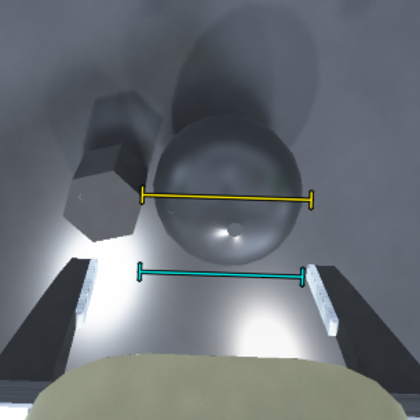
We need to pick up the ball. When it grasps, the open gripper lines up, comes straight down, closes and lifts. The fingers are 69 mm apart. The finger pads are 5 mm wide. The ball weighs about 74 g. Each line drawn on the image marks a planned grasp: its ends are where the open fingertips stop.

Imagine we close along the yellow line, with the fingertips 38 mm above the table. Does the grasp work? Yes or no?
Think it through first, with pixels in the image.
Open fingertips: (142, 194) and (311, 200)
Way in: clear.
The fingers overlap it by 24 mm from their tips.
Width at the pads: 59 mm
Once gripped, the pads press on it about 10° from head-on.
Weight: about 74 g
Center of mass: (226, 187), 1 mm horizontally from the middle of where it's gripped
The pads can hold that.
Answer: Yes
